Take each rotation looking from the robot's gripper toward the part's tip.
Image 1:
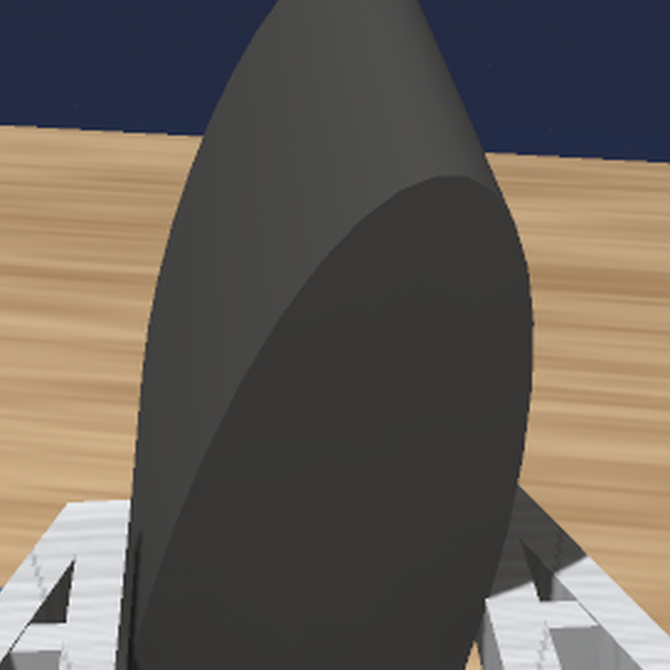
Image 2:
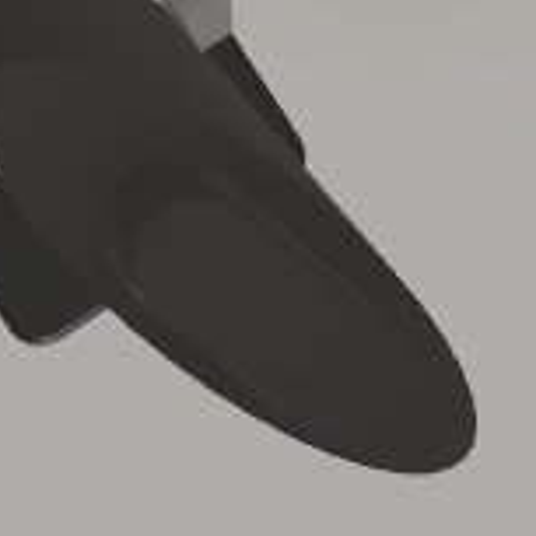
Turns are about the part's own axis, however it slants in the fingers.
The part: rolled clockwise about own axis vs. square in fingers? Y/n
yes
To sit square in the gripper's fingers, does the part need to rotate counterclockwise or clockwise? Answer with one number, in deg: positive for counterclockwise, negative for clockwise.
+19
